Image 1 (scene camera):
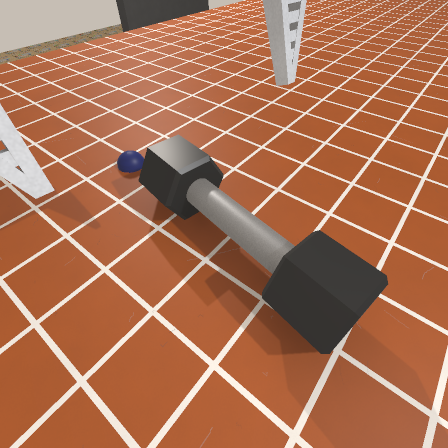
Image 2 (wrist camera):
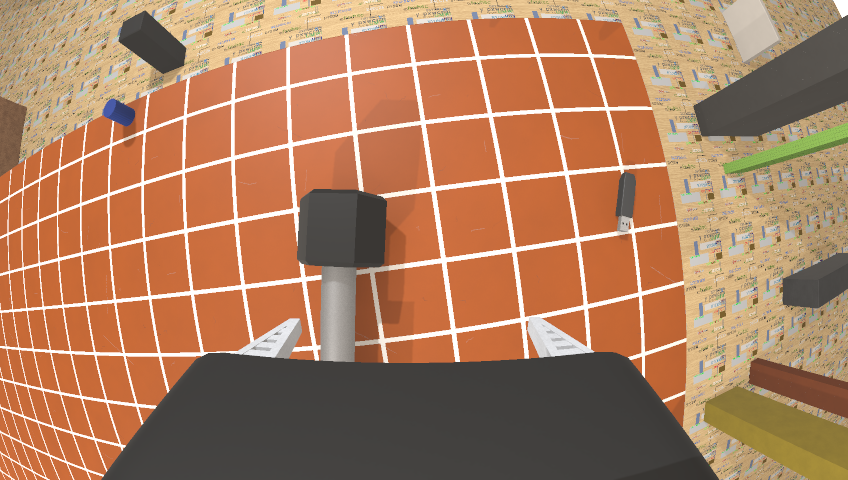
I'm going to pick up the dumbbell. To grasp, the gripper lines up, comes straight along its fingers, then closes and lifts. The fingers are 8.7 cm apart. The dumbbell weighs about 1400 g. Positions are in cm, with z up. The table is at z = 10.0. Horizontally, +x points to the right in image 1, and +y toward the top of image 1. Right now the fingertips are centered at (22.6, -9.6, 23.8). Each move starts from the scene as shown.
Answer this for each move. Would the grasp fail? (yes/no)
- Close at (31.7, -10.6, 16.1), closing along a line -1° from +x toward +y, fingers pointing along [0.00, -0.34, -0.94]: yes
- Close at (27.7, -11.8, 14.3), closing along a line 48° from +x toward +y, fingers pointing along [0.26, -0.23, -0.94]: yes
